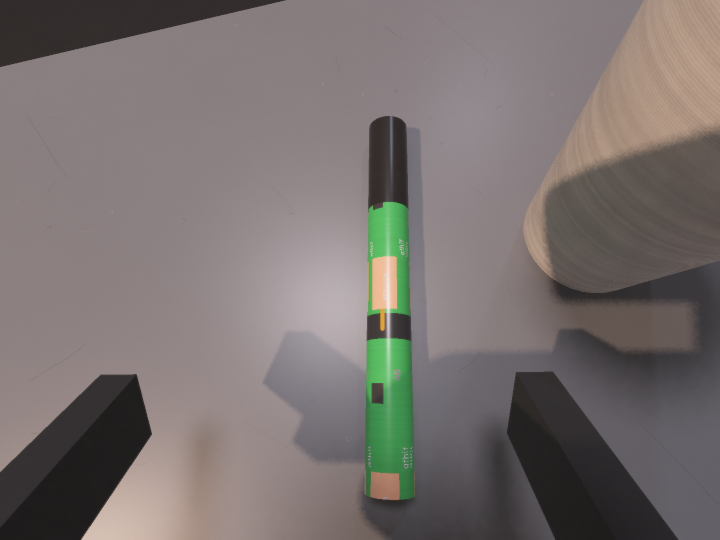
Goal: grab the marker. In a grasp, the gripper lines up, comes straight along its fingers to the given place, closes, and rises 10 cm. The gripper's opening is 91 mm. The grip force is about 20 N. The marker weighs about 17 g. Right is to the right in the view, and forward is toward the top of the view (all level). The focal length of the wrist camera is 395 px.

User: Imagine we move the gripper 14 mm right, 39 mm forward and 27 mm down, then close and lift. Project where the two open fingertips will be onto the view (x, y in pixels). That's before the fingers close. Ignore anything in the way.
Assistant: (247, 283) and (510, 281)

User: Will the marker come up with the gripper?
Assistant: No.
